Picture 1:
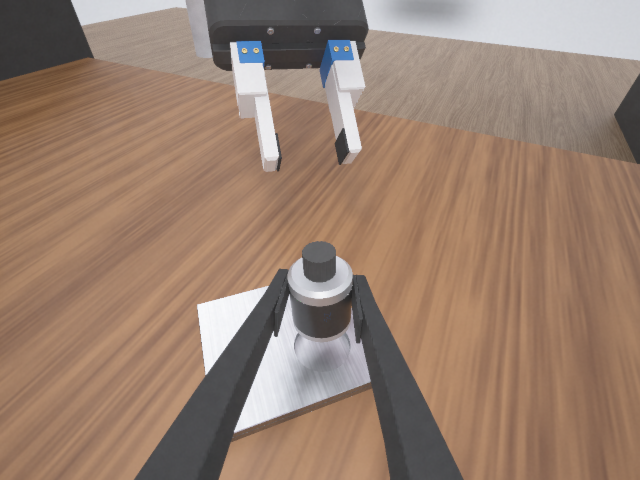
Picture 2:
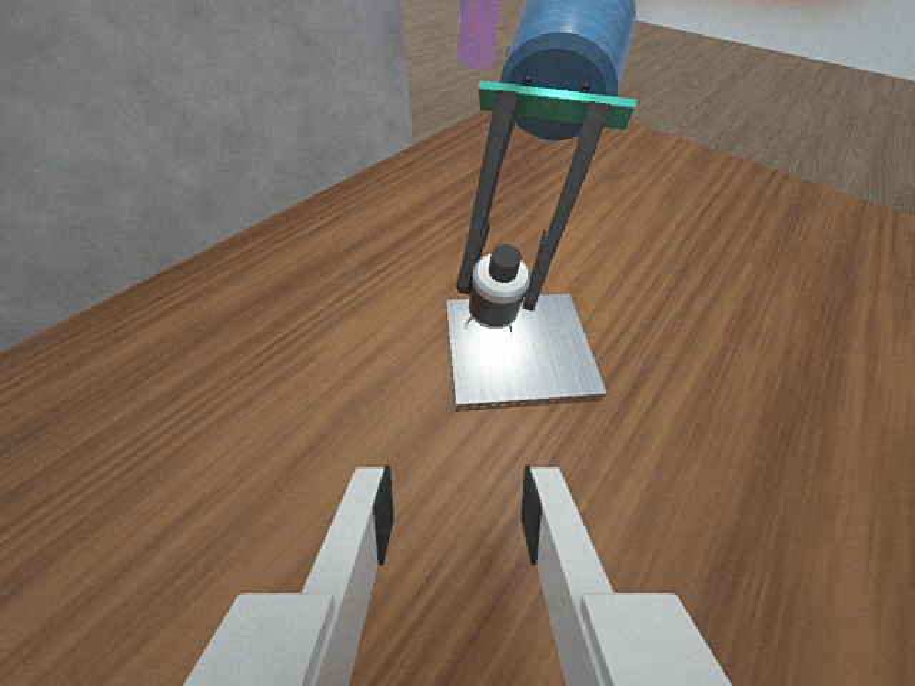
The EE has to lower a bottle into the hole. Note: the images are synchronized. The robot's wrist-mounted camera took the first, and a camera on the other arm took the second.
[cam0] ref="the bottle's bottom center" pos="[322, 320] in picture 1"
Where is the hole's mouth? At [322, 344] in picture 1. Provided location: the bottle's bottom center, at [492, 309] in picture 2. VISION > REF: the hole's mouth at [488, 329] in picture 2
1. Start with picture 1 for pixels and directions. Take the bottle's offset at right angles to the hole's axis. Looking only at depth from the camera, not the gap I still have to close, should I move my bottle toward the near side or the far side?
Toward the near side.
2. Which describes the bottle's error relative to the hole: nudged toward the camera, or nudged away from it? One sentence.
It's nudged away from the camera.
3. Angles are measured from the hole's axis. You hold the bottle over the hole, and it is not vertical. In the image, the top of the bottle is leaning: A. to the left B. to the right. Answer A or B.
A
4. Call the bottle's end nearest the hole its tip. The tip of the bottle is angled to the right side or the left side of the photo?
It is angled to the right side.
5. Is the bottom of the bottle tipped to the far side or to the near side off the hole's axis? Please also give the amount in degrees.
near side, 5 degrees
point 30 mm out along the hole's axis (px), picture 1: [323, 314]
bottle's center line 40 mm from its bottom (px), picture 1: [319, 264]
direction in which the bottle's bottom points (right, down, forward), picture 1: [0.03, 0.79, 0.61]
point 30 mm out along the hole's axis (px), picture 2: [493, 300]
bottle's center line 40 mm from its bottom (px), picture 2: [503, 266]
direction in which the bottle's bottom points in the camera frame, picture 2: [-0.05, 0.48, 0.88]
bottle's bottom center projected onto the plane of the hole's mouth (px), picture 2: [489, 331]
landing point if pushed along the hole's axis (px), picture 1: [321, 342]
